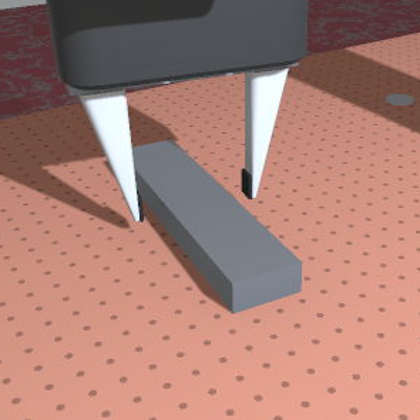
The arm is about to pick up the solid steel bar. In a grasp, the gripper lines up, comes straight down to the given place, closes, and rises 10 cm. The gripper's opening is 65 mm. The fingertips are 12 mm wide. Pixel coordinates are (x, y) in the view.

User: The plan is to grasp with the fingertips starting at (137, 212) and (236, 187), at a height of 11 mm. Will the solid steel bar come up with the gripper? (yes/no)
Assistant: yes
